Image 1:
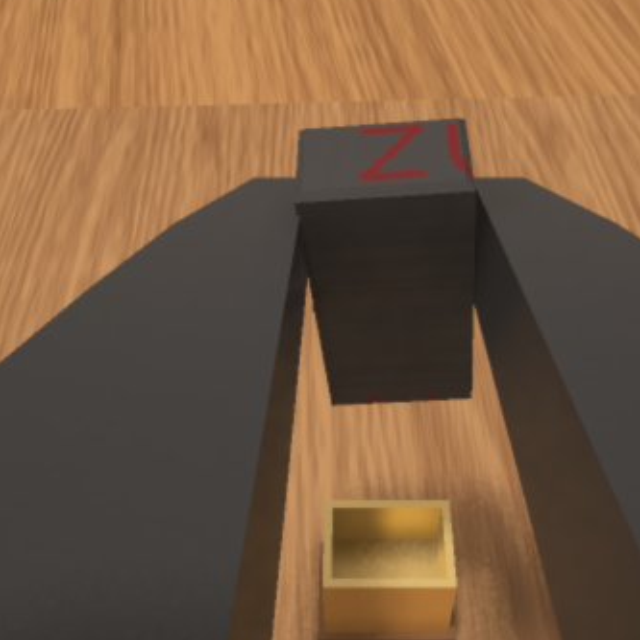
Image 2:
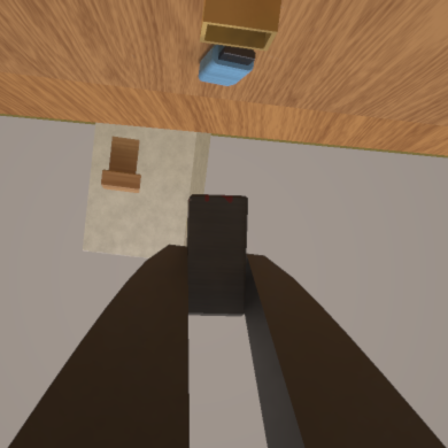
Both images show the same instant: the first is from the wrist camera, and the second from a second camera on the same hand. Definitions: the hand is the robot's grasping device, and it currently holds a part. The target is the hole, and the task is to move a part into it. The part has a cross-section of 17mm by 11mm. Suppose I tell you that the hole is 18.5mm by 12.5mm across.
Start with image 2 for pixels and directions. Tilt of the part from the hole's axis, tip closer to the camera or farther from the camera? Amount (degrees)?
1° farther
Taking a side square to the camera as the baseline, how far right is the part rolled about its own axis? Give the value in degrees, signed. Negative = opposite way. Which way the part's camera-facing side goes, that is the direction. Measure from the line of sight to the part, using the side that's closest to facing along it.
+6
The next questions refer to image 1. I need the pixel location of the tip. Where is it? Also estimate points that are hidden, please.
(400, 369)
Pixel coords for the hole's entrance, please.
(388, 542)
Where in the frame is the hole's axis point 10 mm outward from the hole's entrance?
(390, 511)
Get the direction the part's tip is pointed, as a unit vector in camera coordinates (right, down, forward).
[0.09, 0.70, 0.71]
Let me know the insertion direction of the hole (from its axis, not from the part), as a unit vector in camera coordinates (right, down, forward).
[0.00, 0.71, 0.70]
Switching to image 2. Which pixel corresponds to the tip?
(217, 196)
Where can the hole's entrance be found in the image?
(236, 37)
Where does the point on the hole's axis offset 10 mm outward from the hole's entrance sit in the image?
(232, 71)
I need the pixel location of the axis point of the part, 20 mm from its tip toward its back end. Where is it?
(215, 263)
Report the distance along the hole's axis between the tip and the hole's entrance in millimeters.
47 mm
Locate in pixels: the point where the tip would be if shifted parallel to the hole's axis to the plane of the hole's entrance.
(236, 36)
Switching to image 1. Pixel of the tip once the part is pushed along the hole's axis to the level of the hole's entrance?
(388, 544)
